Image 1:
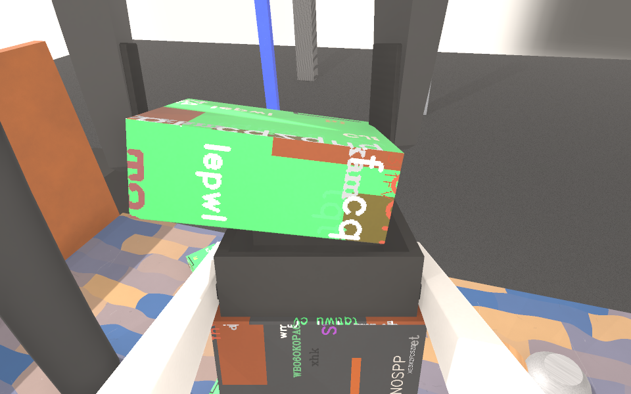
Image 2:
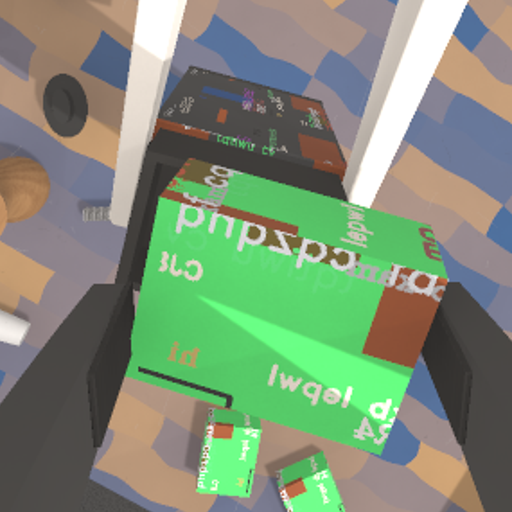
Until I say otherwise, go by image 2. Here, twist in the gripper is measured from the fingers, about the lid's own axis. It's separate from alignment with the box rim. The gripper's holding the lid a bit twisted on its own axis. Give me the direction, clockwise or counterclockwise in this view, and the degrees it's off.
Clockwise, 13.8°
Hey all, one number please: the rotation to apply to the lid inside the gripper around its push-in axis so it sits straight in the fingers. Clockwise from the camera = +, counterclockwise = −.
-13.8°
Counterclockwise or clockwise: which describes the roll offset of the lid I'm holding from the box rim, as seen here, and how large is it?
Counterclockwise, 2.1°.
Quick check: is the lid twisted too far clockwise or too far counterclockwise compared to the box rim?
counterclockwise
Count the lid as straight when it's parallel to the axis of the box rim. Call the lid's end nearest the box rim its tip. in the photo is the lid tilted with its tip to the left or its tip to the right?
right
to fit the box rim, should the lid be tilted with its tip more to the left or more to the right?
left
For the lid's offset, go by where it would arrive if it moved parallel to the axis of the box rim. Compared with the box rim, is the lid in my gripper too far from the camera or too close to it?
It's too far from the camera.
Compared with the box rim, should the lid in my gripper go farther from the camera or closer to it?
It should go closer to the camera.
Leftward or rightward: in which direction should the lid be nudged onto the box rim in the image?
Leftward
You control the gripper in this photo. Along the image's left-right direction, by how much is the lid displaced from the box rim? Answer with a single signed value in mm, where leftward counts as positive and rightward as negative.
-14 mm
